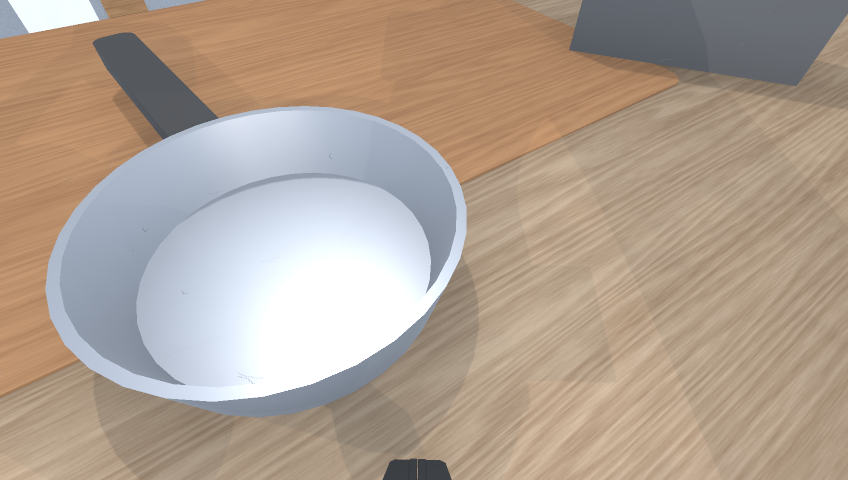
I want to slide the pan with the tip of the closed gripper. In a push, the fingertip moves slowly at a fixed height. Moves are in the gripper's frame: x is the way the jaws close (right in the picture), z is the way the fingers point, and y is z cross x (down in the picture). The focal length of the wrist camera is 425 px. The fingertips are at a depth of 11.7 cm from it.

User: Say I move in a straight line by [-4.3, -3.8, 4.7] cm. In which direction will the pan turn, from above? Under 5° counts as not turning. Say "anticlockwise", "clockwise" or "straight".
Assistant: straight

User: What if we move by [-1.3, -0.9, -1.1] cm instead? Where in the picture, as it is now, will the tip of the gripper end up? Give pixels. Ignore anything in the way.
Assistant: [367, 464]

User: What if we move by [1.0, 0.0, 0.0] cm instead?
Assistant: [454, 468]

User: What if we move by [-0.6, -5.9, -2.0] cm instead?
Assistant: [394, 274]
